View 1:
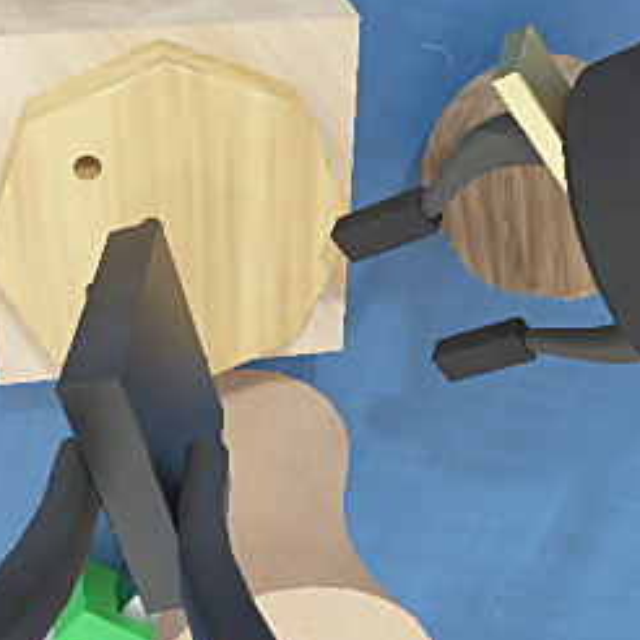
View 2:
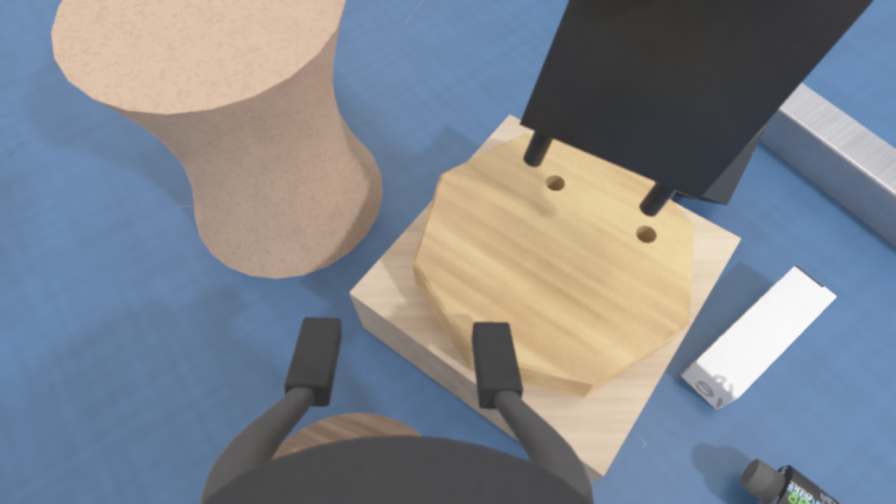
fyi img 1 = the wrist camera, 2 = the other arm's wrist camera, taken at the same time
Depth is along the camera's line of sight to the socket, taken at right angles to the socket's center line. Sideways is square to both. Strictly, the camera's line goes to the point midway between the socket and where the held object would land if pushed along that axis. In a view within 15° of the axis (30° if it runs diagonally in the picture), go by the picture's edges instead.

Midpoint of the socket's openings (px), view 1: x=92, y=232
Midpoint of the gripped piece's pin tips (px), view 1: x=175, y=296
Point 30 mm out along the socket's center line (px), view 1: x=102, y=300
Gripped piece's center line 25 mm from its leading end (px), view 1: x=164, y=350
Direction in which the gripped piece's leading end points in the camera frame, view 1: [0.01, -0.48, 0.88]
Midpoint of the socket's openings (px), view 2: x=599, y=208
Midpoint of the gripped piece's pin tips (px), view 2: x=589, y=185
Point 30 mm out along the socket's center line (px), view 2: x=623, y=147
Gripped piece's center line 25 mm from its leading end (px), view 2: x=632, y=114
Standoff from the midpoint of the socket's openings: 28.7 mm
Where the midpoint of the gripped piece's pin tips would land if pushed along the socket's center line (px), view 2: x=570, y=240
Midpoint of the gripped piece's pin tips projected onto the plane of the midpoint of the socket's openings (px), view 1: x=159, y=232
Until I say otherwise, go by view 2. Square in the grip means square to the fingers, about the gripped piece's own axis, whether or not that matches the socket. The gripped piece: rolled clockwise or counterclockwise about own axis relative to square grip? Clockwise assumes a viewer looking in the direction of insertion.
Counterclockwise
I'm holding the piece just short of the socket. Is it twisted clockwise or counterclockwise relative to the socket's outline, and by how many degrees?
Counterclockwise, 15 degrees.
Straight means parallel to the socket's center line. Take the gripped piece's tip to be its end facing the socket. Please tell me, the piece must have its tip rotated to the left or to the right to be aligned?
To the right.
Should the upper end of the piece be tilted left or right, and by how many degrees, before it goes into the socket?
Left, 9 degrees
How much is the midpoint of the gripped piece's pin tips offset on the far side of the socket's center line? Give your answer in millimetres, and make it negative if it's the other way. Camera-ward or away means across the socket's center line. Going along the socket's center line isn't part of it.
-14.8
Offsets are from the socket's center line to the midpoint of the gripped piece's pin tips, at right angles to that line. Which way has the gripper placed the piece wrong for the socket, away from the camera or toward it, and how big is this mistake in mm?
Toward the camera, 14.8 mm.
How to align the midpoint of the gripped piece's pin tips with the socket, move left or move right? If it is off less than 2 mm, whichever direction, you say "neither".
Right
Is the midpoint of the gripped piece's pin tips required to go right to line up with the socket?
Yes
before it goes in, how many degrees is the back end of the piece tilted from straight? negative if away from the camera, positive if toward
-10°
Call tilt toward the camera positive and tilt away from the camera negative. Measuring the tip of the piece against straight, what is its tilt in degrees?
+10°
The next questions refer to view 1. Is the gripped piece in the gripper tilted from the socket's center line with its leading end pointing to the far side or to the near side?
Far side
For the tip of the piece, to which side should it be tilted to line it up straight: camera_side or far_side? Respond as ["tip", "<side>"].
["tip", "camera_side"]
